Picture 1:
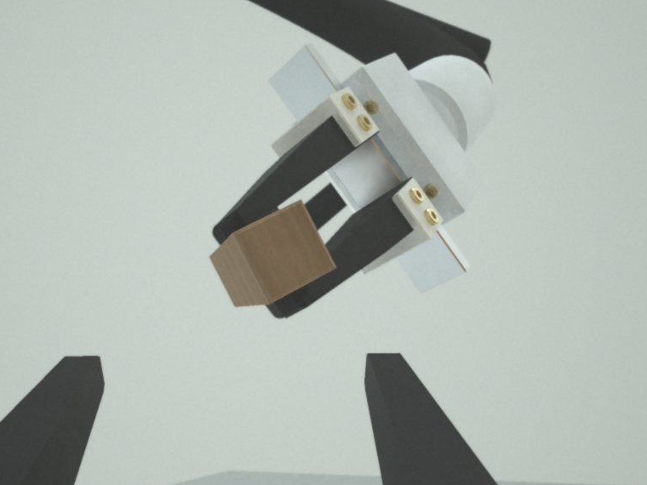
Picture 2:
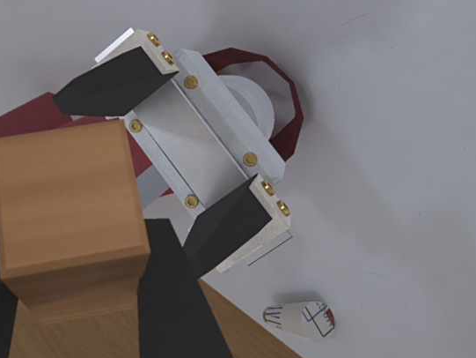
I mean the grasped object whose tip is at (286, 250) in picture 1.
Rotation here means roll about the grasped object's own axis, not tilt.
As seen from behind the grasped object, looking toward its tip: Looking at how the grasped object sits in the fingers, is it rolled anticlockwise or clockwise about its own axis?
anticlockwise
